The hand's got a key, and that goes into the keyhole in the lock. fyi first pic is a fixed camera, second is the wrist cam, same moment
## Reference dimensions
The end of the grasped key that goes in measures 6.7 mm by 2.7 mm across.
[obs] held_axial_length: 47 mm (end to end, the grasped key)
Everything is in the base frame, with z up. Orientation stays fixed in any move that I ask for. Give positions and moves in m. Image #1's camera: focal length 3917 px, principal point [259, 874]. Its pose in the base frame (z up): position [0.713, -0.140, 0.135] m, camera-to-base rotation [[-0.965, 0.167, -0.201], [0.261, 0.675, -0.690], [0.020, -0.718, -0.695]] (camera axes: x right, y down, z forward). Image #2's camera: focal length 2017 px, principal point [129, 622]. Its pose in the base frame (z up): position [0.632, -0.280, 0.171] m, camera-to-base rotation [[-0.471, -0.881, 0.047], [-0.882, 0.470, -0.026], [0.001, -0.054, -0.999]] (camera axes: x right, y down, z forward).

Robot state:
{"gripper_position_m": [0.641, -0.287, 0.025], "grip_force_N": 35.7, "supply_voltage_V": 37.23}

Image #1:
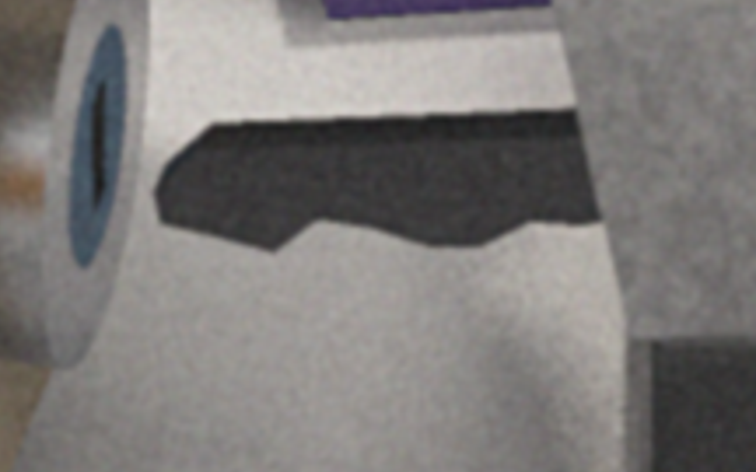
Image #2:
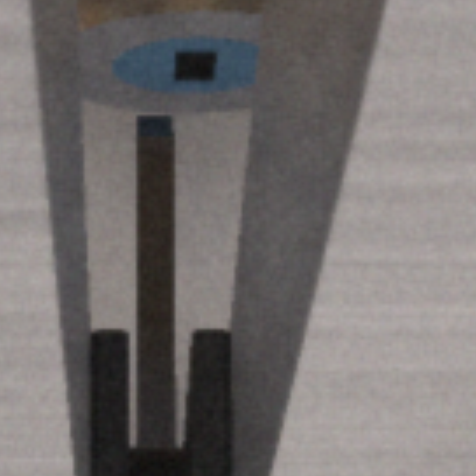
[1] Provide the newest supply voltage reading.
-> 37.23 V
